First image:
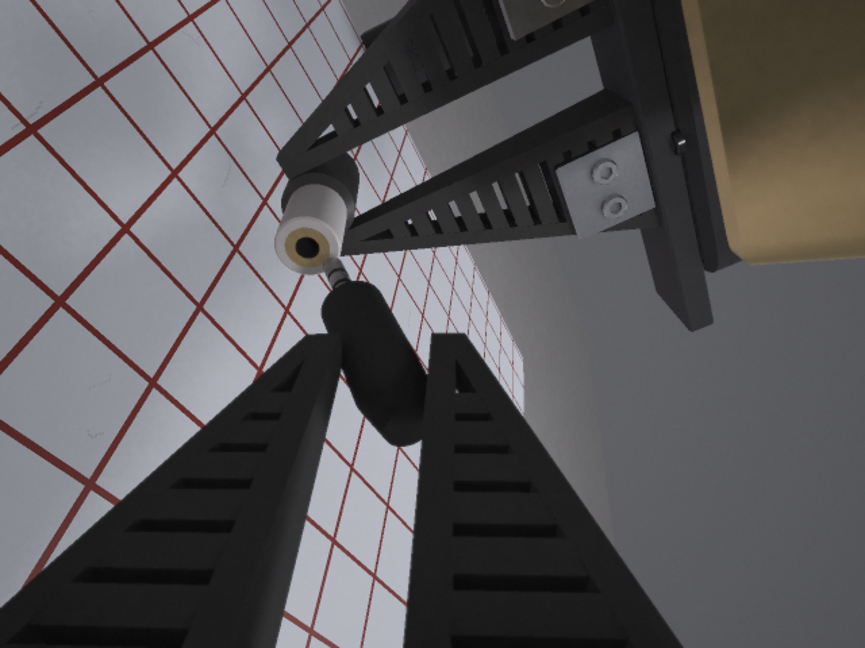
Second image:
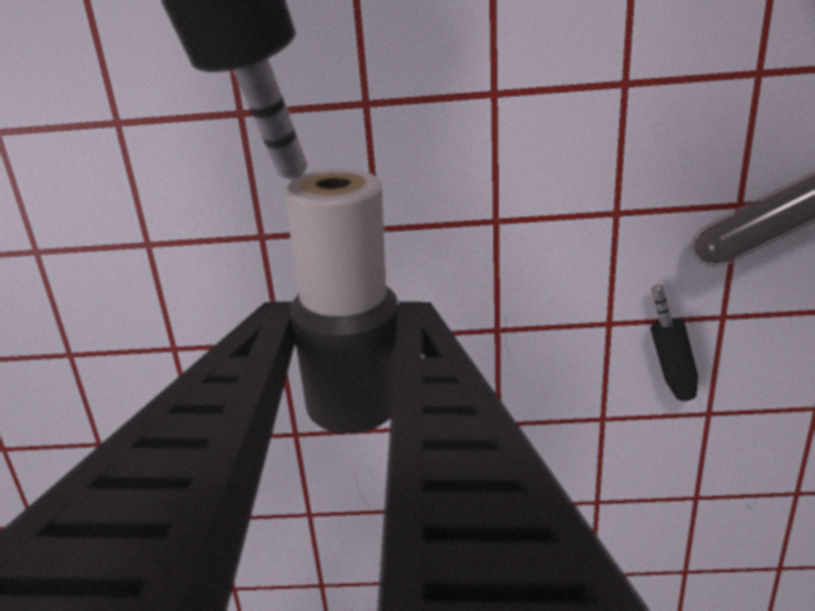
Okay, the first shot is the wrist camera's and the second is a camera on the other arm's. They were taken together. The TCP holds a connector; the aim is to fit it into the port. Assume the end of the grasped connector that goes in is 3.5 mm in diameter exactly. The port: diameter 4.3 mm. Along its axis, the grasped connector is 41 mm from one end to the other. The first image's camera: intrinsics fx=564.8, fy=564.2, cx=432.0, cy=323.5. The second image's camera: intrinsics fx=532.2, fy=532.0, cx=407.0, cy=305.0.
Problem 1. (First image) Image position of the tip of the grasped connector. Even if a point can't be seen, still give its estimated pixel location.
(332, 264)
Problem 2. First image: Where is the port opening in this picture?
(307, 247)
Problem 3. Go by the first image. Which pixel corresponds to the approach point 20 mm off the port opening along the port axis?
(289, 311)
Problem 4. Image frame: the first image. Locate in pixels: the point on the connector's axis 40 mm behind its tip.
(408, 424)
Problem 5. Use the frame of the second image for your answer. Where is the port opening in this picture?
(333, 183)
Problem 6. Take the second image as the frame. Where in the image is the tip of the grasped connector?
(294, 172)
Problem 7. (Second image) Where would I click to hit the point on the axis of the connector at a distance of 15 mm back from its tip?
(238, 34)
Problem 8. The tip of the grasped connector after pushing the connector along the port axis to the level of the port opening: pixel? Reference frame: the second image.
(296, 192)
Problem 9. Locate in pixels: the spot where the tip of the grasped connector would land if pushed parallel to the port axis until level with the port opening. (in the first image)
(333, 258)
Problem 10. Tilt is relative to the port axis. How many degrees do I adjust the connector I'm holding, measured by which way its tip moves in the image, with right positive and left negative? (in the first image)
18°
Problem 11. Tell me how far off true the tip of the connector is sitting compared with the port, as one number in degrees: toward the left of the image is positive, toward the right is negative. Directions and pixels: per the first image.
18°
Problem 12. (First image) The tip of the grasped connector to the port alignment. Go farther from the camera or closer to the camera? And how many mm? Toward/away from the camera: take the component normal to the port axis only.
Closer, 0.8 mm
